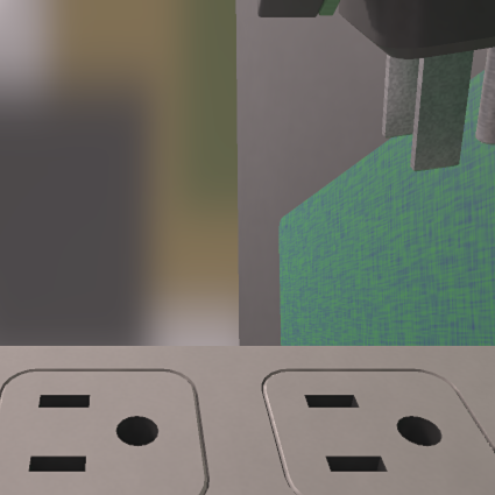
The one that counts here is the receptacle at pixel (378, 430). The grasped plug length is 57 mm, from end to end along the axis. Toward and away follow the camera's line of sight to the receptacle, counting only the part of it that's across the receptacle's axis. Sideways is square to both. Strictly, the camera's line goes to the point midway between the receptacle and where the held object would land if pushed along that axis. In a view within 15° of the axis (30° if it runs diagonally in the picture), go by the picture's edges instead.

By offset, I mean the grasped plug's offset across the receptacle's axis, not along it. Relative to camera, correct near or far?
Near
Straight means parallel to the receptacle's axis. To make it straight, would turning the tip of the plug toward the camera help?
Yes
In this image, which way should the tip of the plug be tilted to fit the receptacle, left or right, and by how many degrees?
Left, 7 degrees
